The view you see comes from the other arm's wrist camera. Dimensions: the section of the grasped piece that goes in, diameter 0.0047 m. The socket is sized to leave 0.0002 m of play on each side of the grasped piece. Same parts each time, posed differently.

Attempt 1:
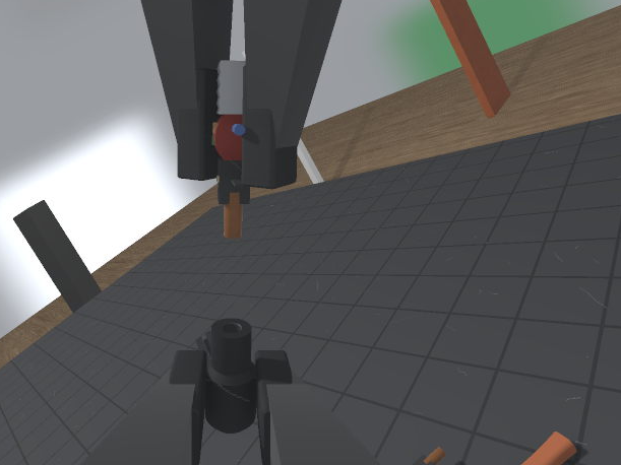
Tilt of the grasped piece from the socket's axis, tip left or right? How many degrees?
0°
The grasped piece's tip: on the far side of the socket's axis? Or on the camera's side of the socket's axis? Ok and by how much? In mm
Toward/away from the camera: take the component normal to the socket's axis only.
Far side, 0.1 mm

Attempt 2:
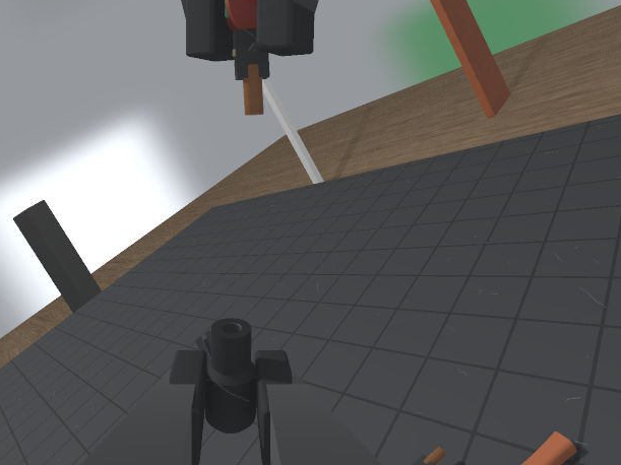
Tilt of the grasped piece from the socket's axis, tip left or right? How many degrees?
Right, 4°
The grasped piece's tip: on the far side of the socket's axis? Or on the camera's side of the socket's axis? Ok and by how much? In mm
Camera's side, 3.5 mm

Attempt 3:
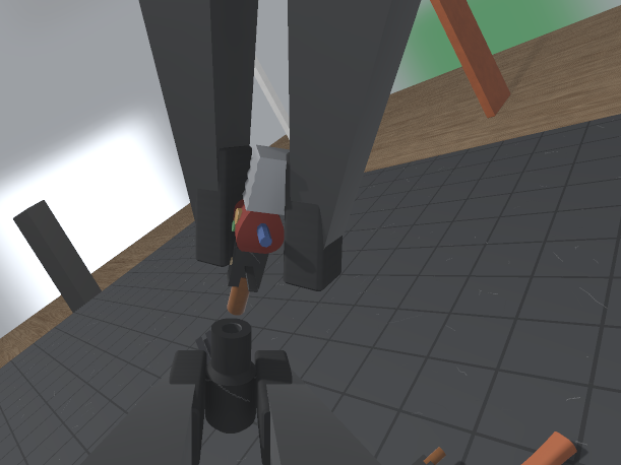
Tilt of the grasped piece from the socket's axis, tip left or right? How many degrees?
Left, 11°
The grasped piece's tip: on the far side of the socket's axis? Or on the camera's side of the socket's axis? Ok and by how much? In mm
Camera's side, 2.6 mm

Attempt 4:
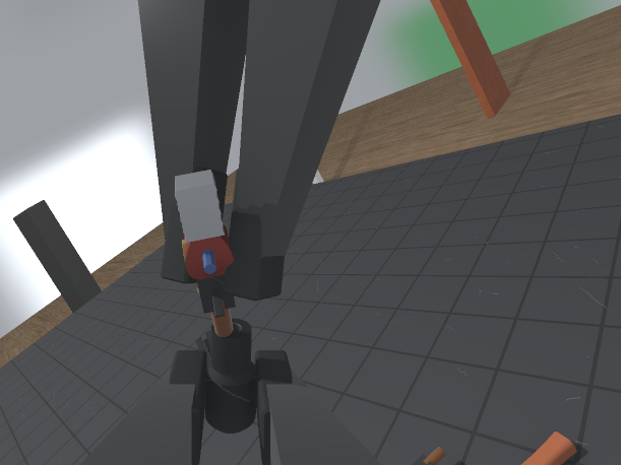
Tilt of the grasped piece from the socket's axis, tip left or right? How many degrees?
Right, 9°
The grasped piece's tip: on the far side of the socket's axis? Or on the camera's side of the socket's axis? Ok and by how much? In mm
Camera's side, 2.9 mm

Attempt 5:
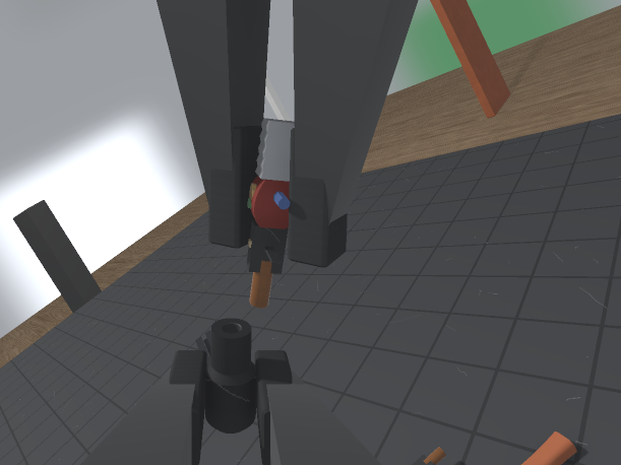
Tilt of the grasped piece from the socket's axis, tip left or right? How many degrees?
Left, 6°
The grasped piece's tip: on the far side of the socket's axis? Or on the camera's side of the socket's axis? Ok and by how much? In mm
Camera's side, 8.3 mm

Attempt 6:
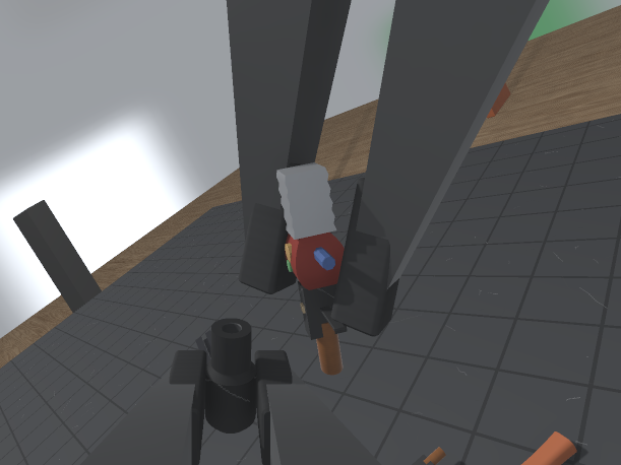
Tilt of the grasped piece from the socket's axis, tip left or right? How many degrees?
Right, 10°
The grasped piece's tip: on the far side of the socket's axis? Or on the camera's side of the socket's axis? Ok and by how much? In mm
Camera's side, 17.6 mm
